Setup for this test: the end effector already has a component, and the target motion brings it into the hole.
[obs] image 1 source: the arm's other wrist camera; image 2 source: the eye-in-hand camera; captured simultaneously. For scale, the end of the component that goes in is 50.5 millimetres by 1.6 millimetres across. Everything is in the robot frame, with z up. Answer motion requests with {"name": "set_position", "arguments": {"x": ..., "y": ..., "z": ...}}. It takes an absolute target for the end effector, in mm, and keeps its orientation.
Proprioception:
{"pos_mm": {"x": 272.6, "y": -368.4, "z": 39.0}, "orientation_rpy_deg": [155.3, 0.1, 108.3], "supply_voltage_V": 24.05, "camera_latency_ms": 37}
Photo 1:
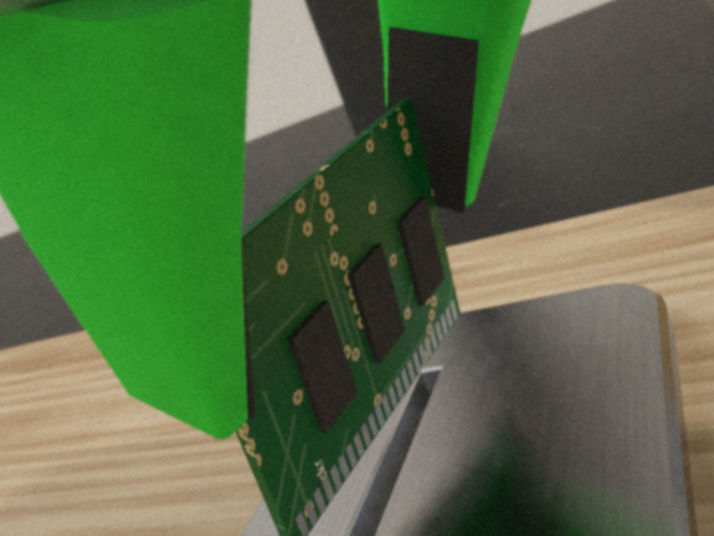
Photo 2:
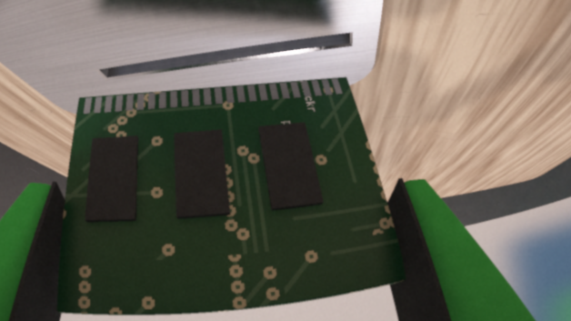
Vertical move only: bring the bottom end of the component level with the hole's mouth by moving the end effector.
{"name": "set_position", "arguments": {"x": 272.6, "y": -368.4, "z": 30.4}}
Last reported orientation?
[155.3, 0.1, 108.3]
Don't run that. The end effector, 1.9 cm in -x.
{"name": "set_position", "arguments": {"x": 253.6, "y": -368.4, "z": 39.0}}
